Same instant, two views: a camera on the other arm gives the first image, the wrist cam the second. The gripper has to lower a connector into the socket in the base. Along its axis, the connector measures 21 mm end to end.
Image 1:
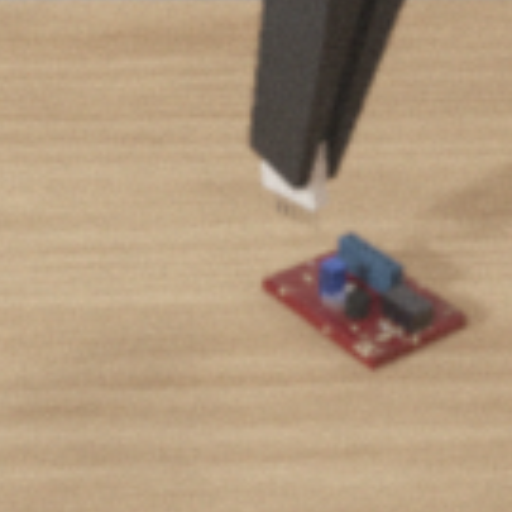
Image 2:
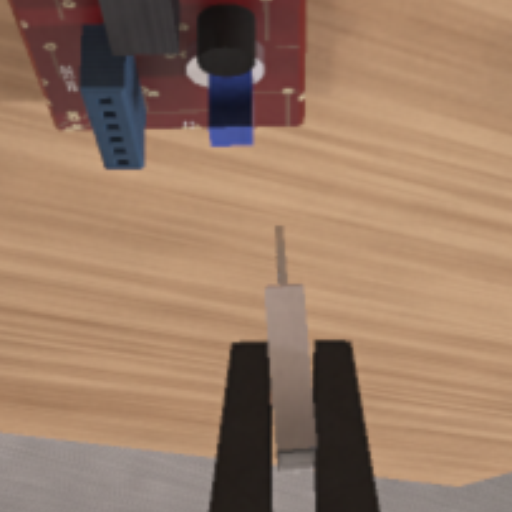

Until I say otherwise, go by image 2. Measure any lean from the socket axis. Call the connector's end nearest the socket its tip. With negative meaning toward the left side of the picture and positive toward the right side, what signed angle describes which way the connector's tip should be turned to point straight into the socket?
+4°

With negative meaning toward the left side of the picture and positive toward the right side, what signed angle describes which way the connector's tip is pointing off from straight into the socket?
-4°

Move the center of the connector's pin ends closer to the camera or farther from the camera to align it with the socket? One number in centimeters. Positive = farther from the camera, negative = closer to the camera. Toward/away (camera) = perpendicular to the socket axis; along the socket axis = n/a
-0.53

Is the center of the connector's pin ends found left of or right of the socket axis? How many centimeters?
1.58 cm right

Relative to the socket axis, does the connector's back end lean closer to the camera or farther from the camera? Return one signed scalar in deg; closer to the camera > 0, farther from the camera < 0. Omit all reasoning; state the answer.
-5

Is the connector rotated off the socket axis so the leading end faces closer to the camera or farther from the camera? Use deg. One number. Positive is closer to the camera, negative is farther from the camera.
5
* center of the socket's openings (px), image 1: [370, 249]
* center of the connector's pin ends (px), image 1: [297, 221]
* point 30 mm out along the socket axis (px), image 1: [380, 121]
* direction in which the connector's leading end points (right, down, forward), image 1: [0.06, 0.94, 0.33]
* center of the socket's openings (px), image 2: [113, 134]
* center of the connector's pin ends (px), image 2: [279, 245]
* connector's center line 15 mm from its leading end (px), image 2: [291, 400]
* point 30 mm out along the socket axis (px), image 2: [104, 449]
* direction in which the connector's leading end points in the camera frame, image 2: [-0.07, -0.97, 0.23]
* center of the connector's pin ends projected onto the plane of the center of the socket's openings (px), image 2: [278, 160]
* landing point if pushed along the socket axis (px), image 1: [294, 258]

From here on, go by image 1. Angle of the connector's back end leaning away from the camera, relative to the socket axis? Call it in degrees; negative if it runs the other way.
2

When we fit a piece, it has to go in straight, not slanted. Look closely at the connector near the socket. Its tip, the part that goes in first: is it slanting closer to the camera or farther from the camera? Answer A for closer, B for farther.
A
